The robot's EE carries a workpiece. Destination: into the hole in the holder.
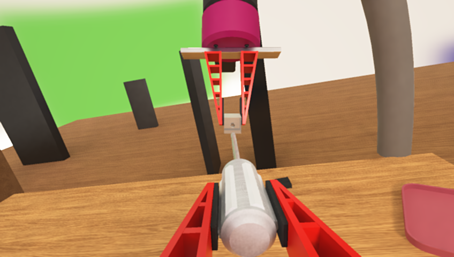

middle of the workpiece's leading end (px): [233, 134]
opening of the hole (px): [232, 125]
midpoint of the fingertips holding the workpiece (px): [242, 190]
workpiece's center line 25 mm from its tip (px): [234, 142]
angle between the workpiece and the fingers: 0 deg
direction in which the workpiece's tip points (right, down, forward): [-0.01, -0.22, 0.98]
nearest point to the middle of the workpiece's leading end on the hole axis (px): [233, 130]
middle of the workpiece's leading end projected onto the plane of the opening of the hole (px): [232, 129]
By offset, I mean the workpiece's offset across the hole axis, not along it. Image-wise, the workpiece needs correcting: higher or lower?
Higher
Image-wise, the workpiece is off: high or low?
Low
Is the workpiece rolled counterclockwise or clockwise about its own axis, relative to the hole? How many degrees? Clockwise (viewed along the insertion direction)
Unclear from this view: somewhere between 34 deg clockwise and 24 deg counterclockwise. I'd look again from closer, or from another side.
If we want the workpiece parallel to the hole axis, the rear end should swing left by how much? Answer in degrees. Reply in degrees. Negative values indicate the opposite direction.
0
